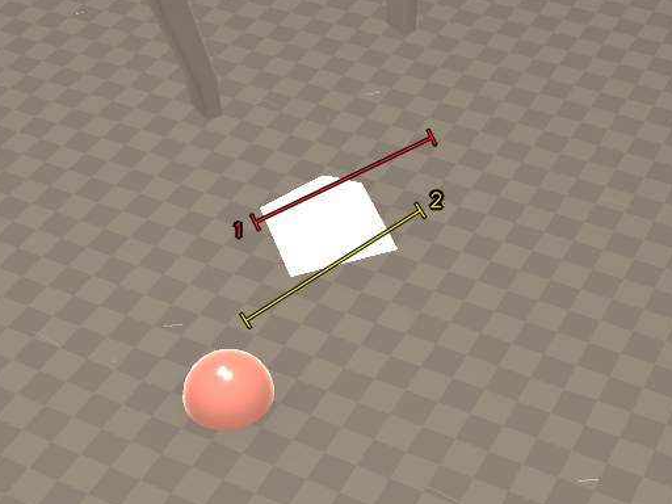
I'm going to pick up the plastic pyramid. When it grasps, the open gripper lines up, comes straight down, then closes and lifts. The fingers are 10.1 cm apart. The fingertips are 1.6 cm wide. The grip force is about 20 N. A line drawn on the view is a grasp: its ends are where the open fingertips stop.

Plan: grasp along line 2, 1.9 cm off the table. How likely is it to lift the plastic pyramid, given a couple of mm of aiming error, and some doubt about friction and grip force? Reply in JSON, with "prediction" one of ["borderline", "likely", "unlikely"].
{"prediction": "unlikely"}
